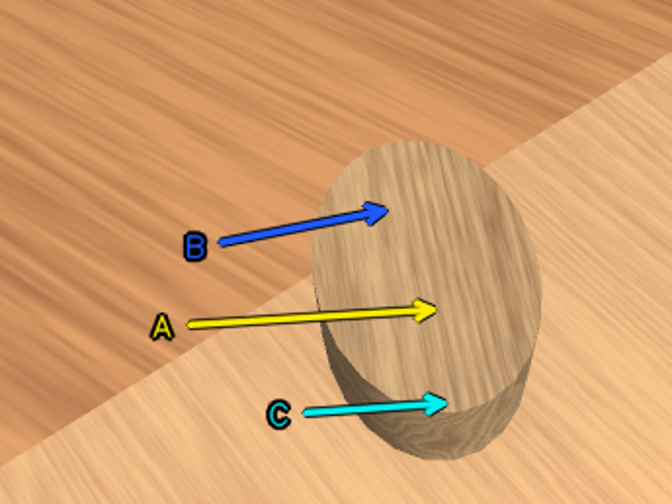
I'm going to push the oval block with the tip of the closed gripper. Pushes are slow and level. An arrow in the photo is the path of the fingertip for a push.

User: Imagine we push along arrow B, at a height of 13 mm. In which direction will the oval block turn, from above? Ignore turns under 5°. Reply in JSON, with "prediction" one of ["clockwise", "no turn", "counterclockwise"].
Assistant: {"prediction": "clockwise"}

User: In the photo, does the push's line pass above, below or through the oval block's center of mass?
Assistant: Above it

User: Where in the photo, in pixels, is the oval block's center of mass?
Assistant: (424, 292)

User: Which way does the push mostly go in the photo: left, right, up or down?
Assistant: right

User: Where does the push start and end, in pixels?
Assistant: From (221, 242) to (383, 210)
